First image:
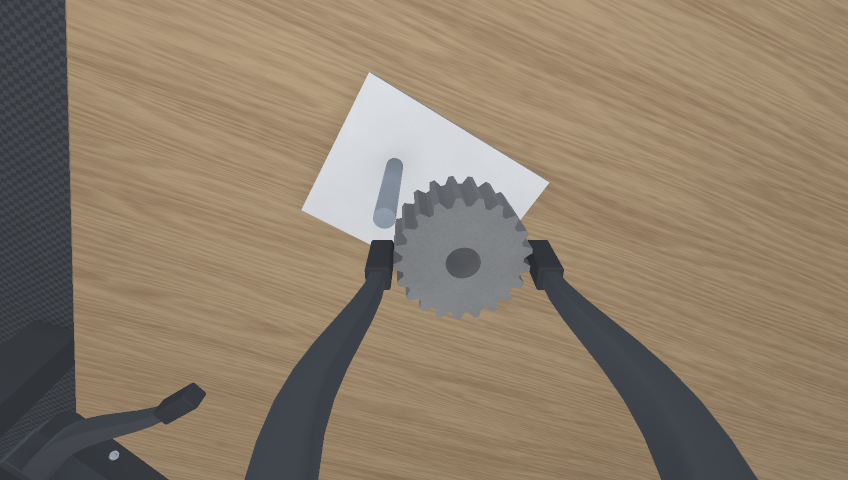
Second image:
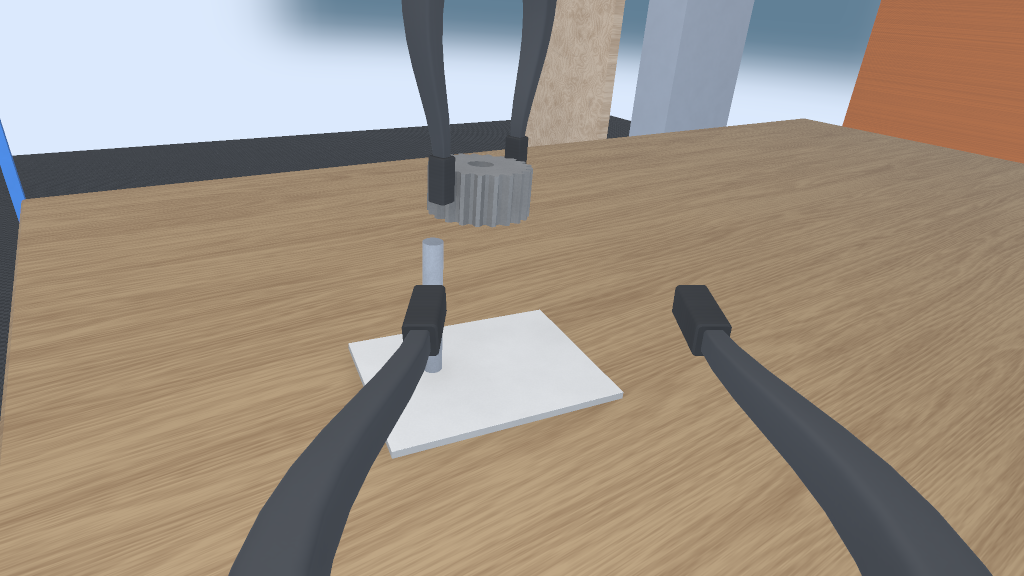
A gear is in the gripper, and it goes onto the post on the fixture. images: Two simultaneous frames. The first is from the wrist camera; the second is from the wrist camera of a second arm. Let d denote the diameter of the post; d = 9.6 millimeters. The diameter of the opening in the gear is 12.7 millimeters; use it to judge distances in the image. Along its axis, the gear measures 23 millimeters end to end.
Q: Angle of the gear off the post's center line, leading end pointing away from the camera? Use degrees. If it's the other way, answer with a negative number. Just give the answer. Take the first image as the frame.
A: 1
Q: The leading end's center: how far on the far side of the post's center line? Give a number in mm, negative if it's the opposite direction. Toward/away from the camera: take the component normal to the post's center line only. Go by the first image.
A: 2.7
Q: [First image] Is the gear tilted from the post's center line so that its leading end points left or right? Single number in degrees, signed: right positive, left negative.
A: -3
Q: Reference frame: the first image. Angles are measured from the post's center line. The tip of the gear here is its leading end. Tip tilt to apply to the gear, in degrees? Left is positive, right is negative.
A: -3°
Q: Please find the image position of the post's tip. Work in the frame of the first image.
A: (384, 218)
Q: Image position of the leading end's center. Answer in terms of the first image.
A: (455, 234)
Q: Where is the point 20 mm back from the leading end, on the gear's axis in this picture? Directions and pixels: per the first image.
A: (462, 258)
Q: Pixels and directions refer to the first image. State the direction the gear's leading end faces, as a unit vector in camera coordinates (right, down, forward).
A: [-0.05, -0.45, 0.89]
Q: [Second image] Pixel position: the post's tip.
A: (433, 241)
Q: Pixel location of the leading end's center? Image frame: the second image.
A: (478, 211)
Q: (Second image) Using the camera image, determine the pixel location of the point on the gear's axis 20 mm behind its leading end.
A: (480, 170)
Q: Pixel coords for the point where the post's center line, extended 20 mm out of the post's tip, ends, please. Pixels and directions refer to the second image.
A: (433, 199)
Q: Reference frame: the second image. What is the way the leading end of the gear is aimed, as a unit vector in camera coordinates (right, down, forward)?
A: [-0.07, 0.92, 0.39]
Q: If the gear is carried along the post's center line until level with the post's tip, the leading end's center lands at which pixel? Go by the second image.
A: (477, 226)
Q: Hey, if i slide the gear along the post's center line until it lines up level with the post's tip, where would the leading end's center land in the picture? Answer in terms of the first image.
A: (454, 226)
